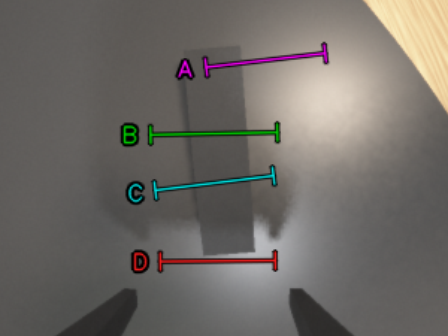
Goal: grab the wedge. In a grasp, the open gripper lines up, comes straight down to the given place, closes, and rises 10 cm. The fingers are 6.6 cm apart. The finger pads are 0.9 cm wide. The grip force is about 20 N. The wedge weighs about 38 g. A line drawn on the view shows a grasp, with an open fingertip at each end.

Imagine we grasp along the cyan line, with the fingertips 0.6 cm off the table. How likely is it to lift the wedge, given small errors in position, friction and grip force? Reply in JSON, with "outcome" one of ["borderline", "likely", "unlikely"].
{"outcome": "likely"}
